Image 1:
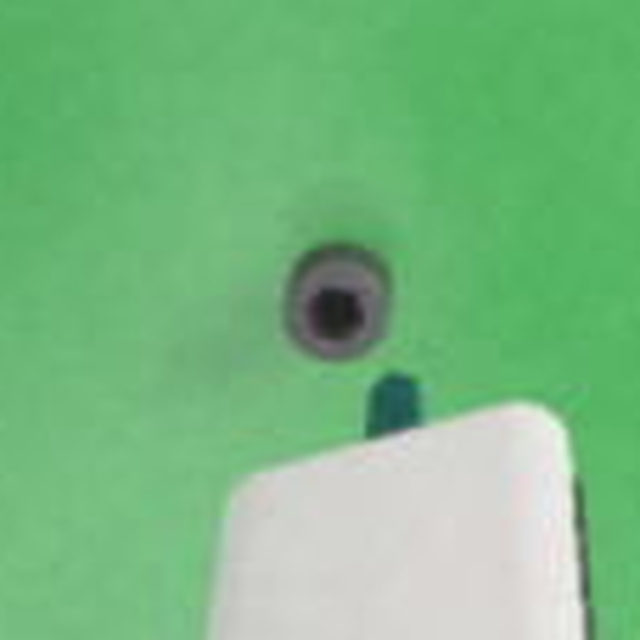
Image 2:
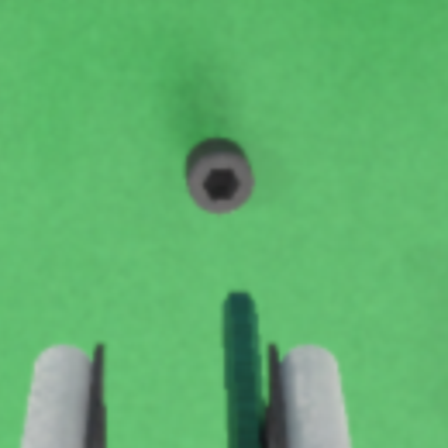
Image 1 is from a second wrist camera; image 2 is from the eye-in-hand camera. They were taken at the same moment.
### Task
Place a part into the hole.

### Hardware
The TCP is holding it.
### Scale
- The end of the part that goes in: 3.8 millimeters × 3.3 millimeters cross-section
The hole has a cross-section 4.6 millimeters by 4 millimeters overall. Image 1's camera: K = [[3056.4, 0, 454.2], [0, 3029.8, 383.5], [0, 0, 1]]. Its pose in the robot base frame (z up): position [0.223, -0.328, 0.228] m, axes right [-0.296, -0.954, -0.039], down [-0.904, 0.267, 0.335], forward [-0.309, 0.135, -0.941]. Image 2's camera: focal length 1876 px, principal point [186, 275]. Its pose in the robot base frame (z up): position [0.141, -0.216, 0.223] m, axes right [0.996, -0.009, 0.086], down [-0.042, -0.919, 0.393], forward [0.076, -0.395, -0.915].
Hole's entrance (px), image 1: [335, 314]
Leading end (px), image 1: [396, 394]
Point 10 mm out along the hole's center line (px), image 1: [324, 359]
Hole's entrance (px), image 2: [221, 184]
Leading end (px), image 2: [239, 303]
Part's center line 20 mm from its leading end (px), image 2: [244, 390]
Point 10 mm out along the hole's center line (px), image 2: [230, 216]
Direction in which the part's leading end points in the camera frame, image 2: [0.00, -0.41, 0.91]
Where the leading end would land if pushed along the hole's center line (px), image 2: [219, 230]
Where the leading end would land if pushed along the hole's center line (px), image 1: [413, 296]
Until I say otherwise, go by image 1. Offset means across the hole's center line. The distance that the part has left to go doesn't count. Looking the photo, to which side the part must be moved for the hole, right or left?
Left
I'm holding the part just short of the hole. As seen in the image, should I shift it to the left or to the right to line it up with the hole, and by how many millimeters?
To the left, 5.2 mm
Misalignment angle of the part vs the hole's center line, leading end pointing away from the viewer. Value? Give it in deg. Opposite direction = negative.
-4.0
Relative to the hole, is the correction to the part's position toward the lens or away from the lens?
Away from the lens
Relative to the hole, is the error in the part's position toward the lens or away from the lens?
Toward the lens
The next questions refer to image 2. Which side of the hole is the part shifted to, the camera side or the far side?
The far side, 5.5 mm.
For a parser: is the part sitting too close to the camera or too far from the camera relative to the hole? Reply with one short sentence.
It is too far from the camera.
